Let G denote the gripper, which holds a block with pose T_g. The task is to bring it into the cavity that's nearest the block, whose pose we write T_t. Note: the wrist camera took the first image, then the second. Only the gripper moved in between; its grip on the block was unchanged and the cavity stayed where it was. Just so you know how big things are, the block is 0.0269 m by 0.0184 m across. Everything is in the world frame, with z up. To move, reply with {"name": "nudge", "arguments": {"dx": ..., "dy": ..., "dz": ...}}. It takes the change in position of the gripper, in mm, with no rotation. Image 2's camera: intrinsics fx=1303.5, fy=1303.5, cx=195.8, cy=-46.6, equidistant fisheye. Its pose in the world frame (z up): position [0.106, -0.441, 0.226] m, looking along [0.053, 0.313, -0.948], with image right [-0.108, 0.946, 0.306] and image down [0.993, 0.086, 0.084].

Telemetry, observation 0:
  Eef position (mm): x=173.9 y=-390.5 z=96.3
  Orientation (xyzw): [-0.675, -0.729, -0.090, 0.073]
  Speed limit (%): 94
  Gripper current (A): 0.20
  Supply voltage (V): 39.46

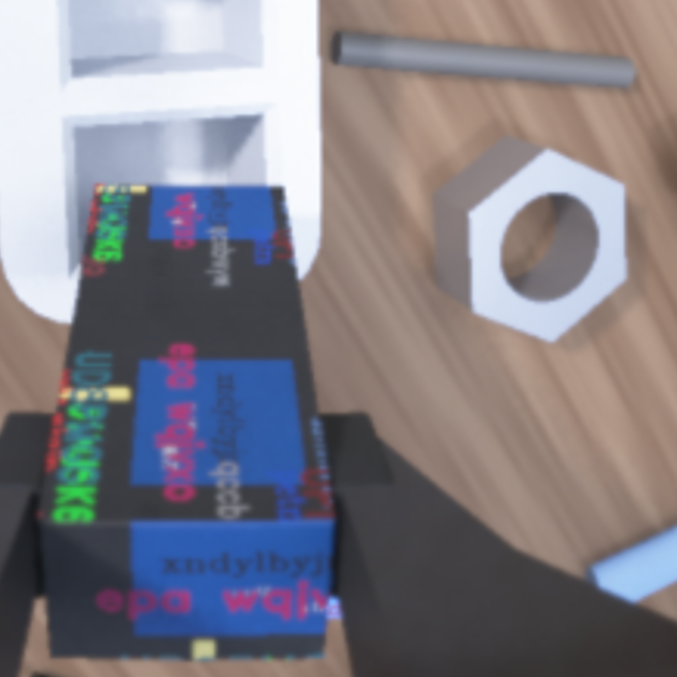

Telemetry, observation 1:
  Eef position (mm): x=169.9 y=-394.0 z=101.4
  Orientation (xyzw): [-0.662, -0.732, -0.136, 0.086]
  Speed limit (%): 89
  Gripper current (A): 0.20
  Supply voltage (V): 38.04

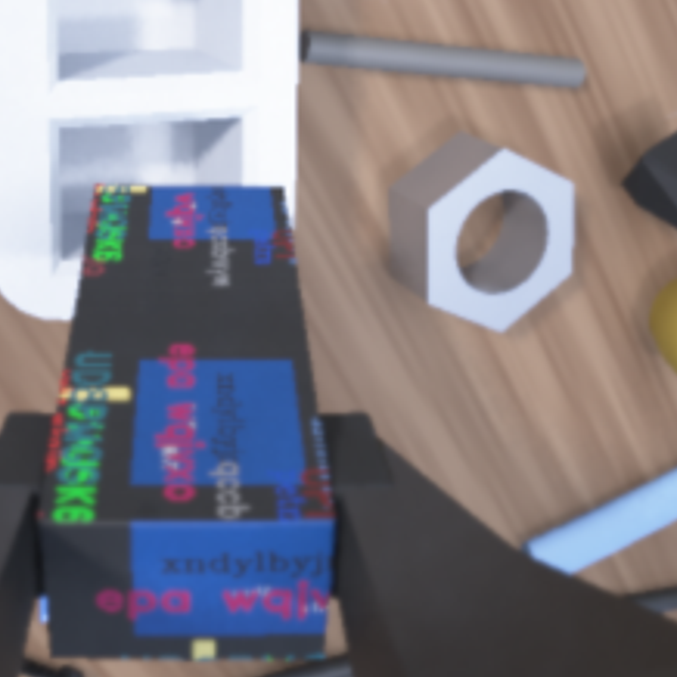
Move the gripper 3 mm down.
{"name": "nudge", "arguments": {"dx": 0.0, "dy": 0.0, "dz": -3.0}}
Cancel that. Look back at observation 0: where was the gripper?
x=173.9 y=-390.5 z=96.3
